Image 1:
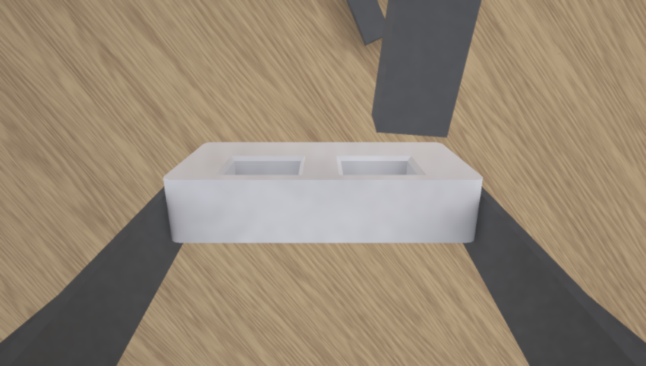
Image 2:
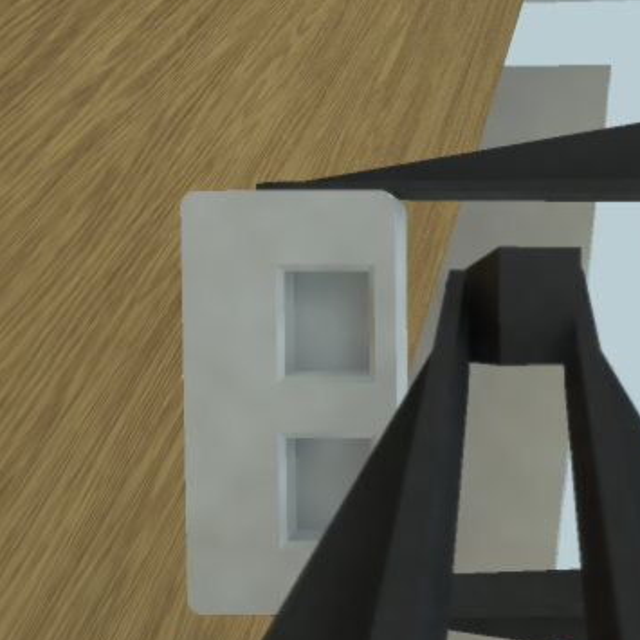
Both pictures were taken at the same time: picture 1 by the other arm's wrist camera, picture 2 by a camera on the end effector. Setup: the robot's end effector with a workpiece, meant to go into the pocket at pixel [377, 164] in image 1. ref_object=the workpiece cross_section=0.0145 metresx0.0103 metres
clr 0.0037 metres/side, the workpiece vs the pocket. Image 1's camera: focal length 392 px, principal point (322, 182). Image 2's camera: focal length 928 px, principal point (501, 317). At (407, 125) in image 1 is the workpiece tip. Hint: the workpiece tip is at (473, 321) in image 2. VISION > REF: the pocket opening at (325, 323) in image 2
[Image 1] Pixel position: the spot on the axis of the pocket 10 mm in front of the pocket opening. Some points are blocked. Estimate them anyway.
(379, 132)
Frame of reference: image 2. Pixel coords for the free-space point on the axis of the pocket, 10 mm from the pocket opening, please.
(314, 326)
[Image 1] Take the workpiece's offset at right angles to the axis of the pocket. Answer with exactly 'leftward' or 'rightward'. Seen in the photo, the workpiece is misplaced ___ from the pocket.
rightward
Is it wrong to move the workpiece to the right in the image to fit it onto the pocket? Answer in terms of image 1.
Yes
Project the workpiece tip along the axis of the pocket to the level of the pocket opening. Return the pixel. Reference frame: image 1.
(401, 203)
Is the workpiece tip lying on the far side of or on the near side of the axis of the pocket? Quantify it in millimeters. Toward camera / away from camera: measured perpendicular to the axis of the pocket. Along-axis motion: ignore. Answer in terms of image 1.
Near side, 30.7 mm
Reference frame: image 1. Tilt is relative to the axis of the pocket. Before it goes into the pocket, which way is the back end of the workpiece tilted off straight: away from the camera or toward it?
The back end is tilted 10° toward the camera.
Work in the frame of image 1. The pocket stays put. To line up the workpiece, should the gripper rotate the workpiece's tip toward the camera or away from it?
Rotate the tip 10° toward the camera.
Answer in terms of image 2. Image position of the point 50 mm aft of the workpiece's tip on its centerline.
(524, 309)
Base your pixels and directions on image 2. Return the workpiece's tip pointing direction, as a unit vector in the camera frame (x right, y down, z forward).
[-0.17, 0.03, 0.99]
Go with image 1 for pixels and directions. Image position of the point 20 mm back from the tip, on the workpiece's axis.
(426, 26)
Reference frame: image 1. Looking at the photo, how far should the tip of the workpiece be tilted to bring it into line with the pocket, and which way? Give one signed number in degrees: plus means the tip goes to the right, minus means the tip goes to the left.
6°
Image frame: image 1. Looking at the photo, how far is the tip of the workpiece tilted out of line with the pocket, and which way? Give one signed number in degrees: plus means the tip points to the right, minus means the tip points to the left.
-6°
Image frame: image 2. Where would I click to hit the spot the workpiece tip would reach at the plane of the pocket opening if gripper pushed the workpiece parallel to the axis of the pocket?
(477, 317)
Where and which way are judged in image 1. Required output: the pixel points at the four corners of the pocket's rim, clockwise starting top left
(340, 156), (407, 156), (420, 173), (343, 173)
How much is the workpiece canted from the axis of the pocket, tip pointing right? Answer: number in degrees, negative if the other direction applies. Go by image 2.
-11
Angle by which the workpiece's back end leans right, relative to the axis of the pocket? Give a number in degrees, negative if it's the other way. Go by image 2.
11
